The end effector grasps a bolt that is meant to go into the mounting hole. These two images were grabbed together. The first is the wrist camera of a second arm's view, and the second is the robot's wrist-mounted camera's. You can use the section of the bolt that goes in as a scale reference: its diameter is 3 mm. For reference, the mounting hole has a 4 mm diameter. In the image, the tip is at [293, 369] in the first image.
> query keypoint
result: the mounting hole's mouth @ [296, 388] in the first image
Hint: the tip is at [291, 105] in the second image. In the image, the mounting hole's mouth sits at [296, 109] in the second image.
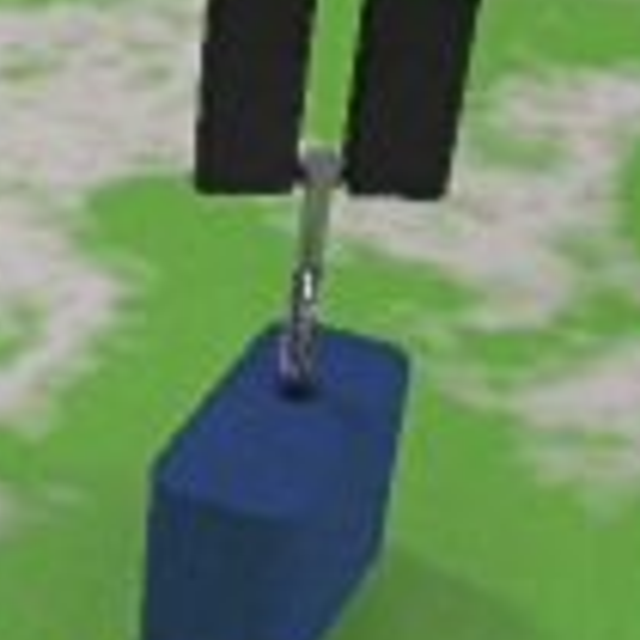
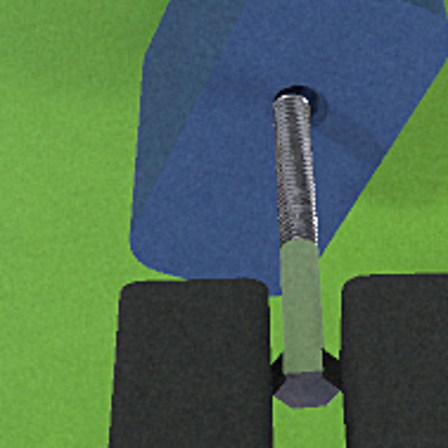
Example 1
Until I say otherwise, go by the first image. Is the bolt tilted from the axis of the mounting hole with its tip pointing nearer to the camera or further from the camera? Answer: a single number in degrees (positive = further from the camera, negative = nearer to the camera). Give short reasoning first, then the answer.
If it were straight, the bolt would be seen about 58° from end-on
It's seen about 50° from end-on
Its back end leans 58 - 50 = 8° nearer to the camera, so its tip points further from the camera
Final answer: 8
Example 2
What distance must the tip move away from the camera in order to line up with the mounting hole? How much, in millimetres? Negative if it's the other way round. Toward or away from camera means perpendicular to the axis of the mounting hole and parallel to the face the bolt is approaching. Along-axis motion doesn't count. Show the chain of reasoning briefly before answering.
The first image: tip at [293, 369], mounting hole at [296, 388]
The second image: tip at [291, 105], mounting hole at [296, 109]
Let g be the gap along the axis, d the offset away from the first image's camera, and s the offset to the right in the first image
s ≈ -0.7 mm
In the first image it looks 2.0 mm out along the axis: 0.84 g + 0.54 d = 2.0
In the second image it looks -0.3 mm out along the axis: 0.66 g - 0.75 d + 0.1 s = -0.3
Solving: g = 1.4 mm, d = 1.5 mm
Final answer: -1.5
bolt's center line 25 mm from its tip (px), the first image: [320, 174]
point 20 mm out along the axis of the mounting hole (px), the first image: [317, 222]
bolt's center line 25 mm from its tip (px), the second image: [305, 373]
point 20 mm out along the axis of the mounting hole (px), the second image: [307, 290]
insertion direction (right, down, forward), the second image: [-0.02, -0.64, 0.77]
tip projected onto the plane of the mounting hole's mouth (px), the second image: [290, 94]
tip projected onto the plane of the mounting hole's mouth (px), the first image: [291, 380]
